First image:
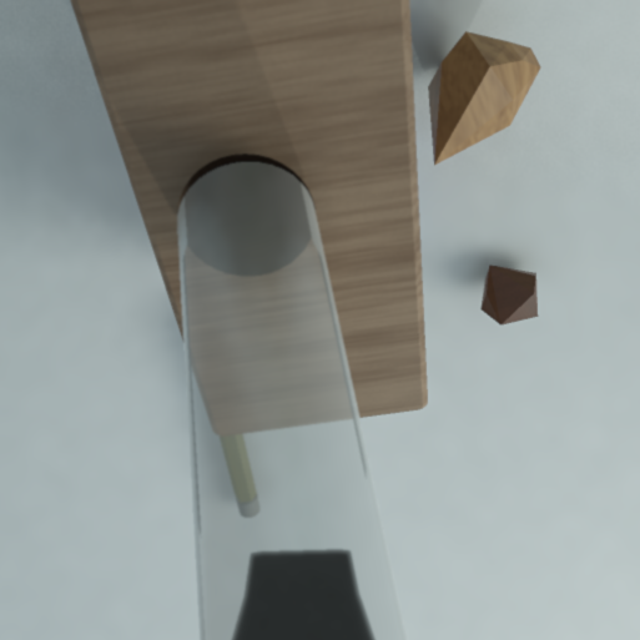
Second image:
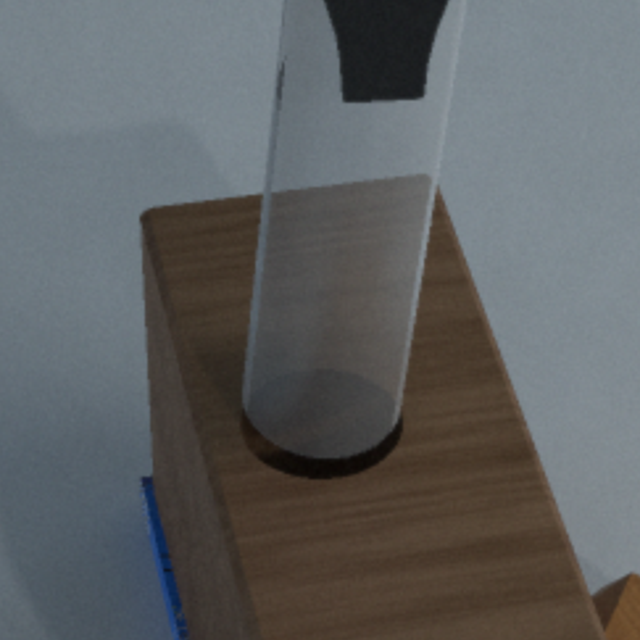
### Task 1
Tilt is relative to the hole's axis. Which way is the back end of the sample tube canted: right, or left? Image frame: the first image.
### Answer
It's canted right.

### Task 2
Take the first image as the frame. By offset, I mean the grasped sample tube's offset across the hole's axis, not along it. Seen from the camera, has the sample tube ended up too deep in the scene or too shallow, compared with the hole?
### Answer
Too shallow

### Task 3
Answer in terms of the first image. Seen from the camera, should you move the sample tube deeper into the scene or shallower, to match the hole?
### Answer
Deeper

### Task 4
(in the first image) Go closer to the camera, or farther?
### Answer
Farther.

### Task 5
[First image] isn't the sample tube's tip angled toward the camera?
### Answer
yes
